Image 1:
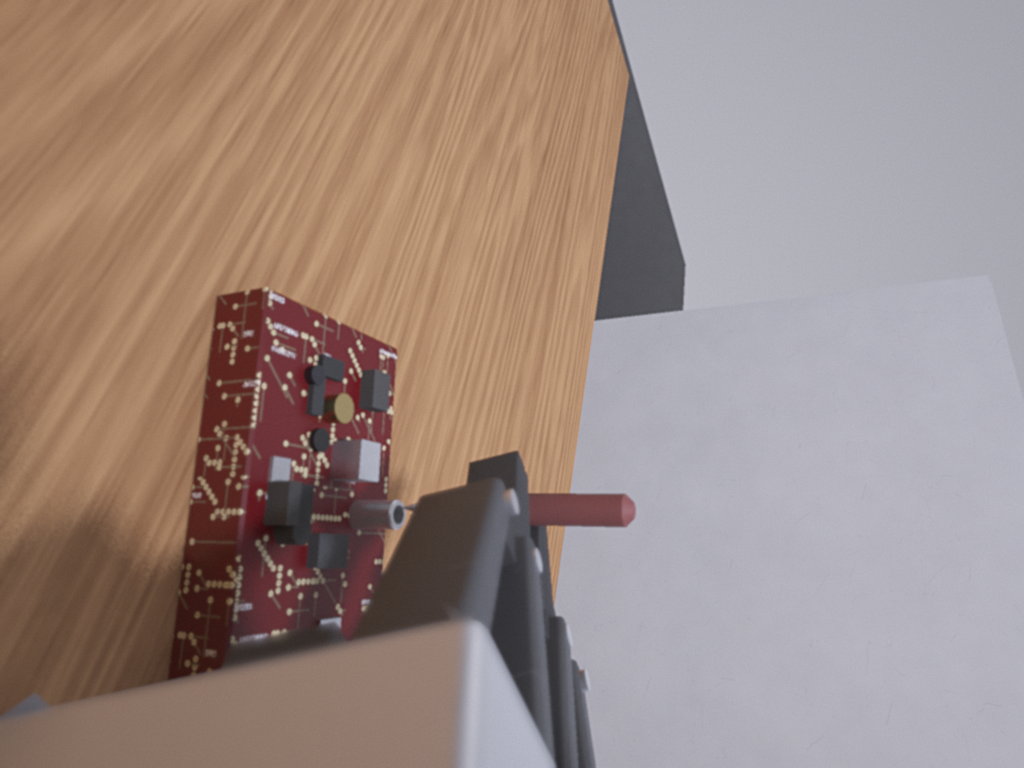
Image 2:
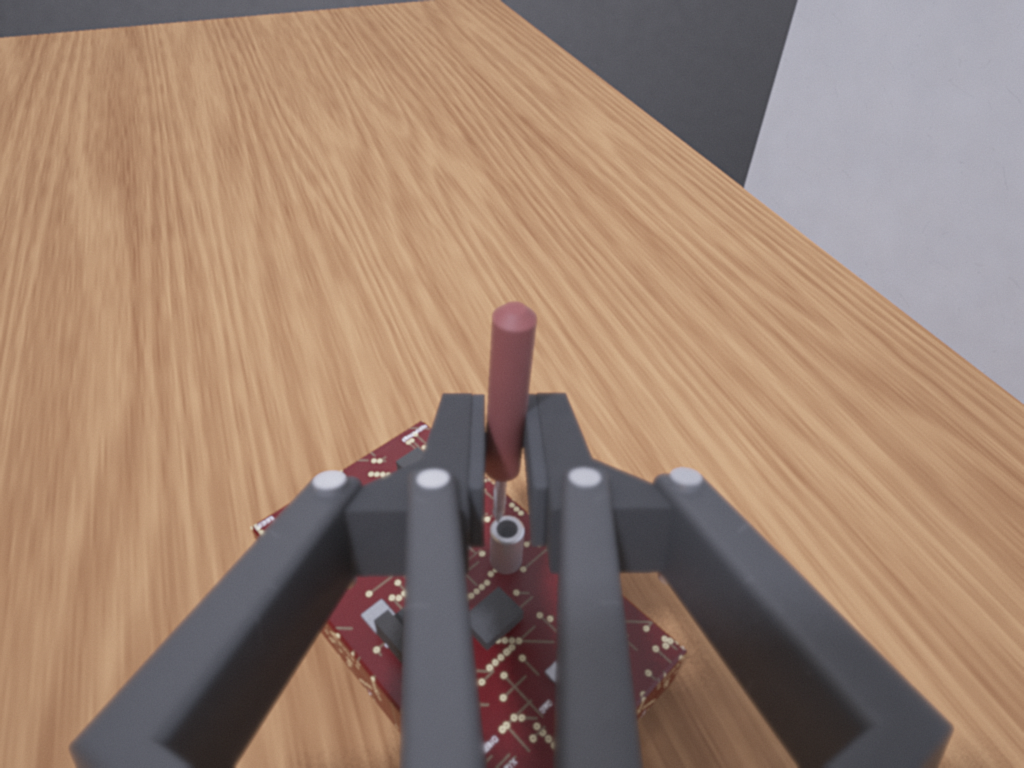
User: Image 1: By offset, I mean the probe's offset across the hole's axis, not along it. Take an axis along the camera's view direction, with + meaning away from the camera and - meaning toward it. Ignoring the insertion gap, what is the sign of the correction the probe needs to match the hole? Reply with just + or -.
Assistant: +
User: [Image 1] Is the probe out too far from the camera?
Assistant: No
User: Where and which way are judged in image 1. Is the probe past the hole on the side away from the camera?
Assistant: No
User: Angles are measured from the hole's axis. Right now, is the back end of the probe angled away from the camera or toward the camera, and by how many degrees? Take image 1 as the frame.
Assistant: Away from the camera, 2 degrees
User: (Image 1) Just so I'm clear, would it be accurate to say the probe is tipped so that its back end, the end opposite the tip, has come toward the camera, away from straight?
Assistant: No
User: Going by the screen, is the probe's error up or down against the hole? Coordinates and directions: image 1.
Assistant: The error is up on the screen.
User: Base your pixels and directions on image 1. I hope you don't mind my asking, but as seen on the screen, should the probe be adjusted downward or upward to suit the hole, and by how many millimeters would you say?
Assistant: Downward, 1.7 mm
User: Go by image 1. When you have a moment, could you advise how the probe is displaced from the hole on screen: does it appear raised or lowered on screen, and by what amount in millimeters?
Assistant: Raised, 1.7 mm
